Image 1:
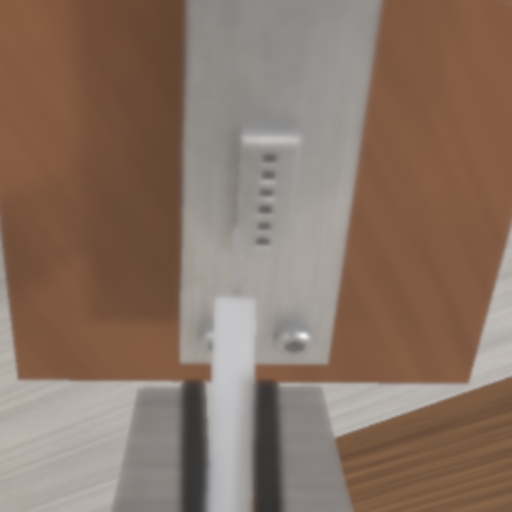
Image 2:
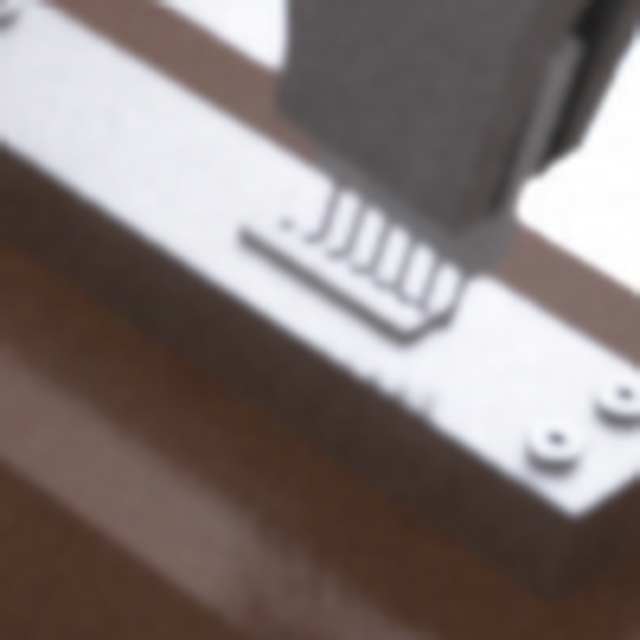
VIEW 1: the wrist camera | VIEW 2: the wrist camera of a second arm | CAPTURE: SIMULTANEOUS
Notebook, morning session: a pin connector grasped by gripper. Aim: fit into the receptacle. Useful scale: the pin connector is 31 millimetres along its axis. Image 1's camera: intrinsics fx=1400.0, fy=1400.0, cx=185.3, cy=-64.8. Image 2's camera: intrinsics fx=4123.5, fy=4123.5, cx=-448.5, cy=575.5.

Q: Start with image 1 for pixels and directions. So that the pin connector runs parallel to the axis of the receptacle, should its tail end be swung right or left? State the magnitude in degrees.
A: 3° right
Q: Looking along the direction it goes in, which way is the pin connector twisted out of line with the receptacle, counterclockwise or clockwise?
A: It's twisted 3° counterclockwise out of line.
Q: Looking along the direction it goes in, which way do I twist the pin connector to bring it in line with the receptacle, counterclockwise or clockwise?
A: Twist it 3° clockwise.
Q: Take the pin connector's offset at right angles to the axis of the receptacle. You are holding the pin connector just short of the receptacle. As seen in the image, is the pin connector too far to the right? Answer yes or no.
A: No
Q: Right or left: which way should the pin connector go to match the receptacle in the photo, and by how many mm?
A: Right, 3.0 mm
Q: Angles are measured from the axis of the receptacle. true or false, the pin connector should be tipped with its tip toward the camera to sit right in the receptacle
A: false
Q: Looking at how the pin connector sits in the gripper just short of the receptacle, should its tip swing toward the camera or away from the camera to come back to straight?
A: Its tip should swing 9° away from the camera.
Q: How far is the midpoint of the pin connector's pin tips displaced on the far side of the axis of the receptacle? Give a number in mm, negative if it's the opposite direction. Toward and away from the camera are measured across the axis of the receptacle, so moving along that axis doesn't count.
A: +5.6
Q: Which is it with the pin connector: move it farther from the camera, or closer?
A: Move it closer to the camera, 5.6 mm.
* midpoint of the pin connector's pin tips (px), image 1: (237, 261)
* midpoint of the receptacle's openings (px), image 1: (266, 202)
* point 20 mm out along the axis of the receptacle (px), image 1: (275, 391)
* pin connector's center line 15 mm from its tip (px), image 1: (233, 413)
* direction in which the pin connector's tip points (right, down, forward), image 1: [0.05, -0.76, 0.64]
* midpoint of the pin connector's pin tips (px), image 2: (383, 284)
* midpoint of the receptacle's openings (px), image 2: (345, 262)
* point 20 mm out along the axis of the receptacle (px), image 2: (380, 56)
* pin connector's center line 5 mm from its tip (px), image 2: (398, 239)
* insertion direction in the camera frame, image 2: [0.00, 0.74, 0.68]
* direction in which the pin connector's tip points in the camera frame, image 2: [-0.07, 0.63, 0.77]
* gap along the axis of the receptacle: 2.6 mm
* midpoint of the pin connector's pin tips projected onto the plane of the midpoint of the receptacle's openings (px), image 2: (378, 310)
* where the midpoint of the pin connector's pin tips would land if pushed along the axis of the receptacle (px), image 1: (236, 239)
